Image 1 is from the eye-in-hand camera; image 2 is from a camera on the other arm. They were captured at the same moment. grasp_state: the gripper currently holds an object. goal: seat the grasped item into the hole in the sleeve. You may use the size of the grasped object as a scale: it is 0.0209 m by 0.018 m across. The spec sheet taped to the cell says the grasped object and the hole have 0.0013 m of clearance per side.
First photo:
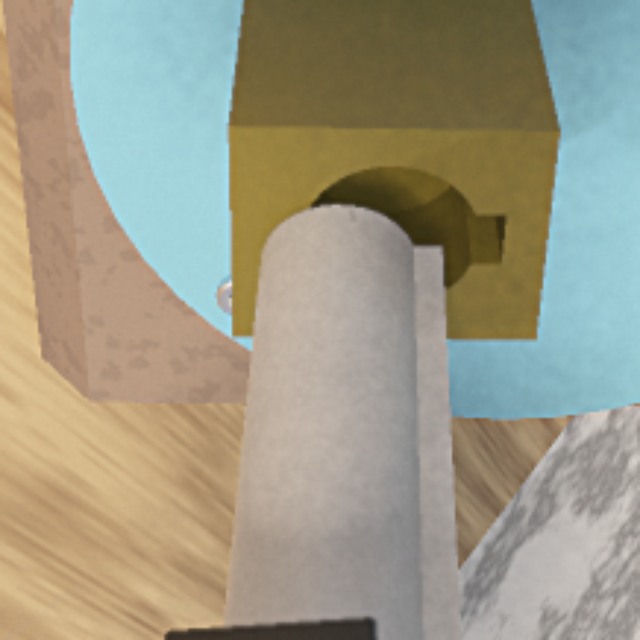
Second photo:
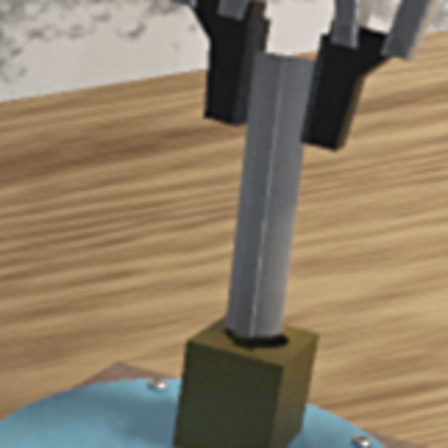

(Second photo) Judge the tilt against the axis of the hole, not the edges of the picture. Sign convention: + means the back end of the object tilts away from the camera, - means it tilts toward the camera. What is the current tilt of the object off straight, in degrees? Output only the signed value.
+2
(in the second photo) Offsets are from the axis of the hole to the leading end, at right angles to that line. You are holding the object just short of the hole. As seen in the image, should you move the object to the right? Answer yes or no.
Yes
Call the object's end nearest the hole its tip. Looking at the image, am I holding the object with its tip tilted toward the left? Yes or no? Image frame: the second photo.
No
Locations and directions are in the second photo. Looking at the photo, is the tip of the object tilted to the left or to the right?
To the right.
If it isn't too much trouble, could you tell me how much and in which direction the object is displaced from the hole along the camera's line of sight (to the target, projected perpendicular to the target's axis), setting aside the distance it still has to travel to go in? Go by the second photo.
6.5 mm away from the camera
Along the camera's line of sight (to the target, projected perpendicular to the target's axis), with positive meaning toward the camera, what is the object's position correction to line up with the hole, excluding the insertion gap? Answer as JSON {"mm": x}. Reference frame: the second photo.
{"mm": 6.5}
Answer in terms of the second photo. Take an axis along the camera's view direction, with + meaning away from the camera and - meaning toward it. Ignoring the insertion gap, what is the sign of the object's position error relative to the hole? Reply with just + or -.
+
